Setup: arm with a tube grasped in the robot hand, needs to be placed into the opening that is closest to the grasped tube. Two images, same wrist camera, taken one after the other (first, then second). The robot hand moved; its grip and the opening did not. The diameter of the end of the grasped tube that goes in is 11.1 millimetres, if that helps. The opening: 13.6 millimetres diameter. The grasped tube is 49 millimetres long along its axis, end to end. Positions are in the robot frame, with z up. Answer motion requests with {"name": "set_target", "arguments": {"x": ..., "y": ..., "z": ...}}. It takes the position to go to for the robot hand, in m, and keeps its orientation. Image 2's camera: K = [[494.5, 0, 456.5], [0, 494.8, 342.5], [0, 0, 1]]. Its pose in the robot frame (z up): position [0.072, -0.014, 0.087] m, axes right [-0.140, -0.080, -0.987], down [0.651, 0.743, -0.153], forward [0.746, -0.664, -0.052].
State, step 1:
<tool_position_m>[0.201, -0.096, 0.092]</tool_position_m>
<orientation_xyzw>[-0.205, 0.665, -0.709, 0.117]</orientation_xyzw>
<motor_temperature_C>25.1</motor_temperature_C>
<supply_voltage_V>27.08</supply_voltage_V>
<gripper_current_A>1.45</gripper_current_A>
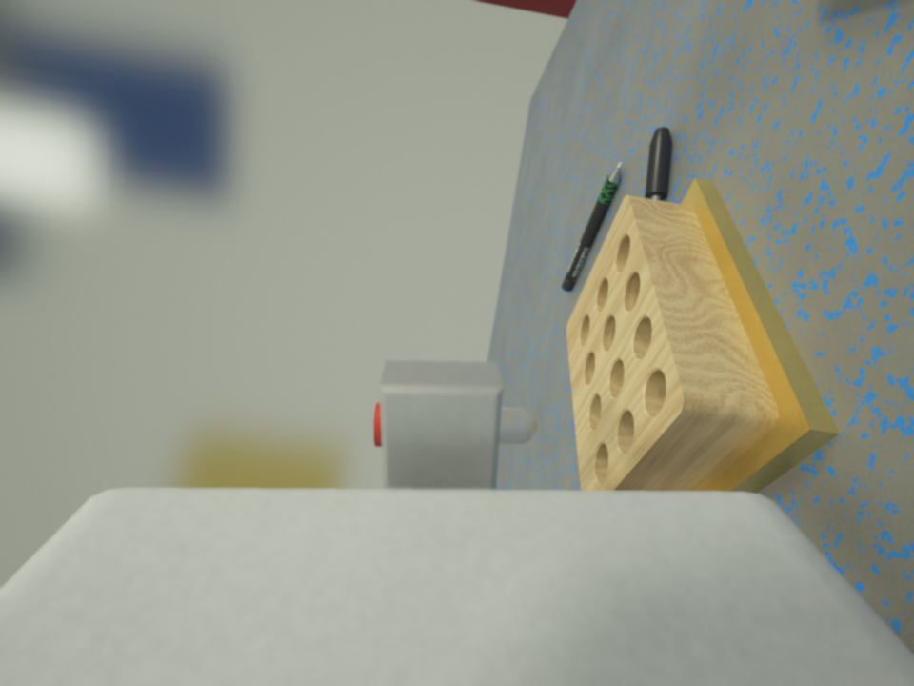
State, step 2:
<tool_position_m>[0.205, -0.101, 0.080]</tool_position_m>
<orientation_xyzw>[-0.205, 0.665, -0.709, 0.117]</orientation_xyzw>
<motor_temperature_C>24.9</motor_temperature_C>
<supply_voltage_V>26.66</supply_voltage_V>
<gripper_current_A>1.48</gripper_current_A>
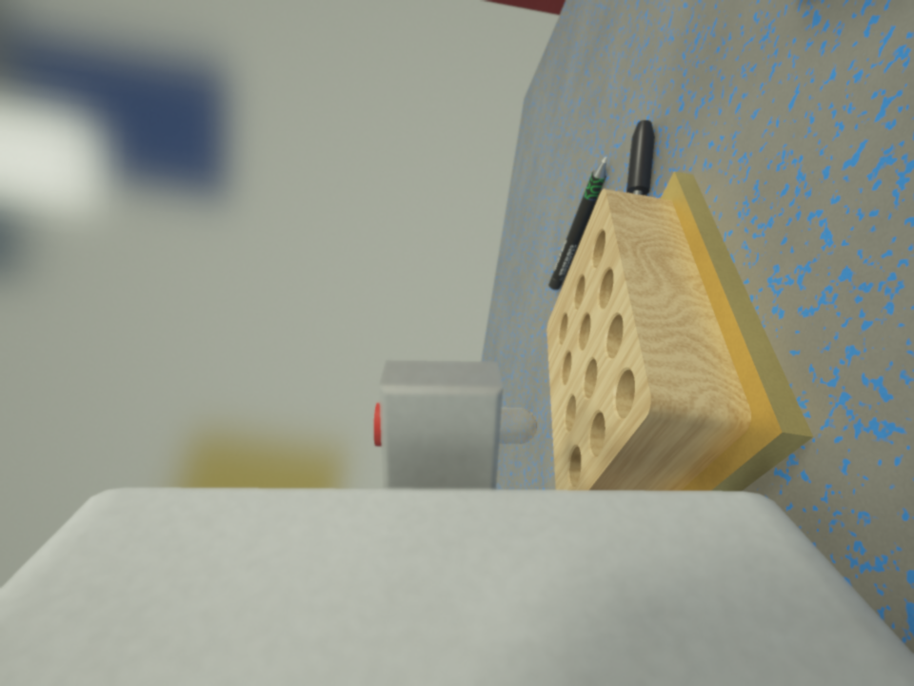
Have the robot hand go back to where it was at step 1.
{"name": "set_target", "arguments": {"x": 0.201, "y": -0.096, "z": 0.092}}
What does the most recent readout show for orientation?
[-0.205, 0.665, -0.709, 0.117]
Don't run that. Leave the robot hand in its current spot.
{"name": "set_target", "arguments": {"x": 0.205, "y": -0.101, "z": 0.080}}
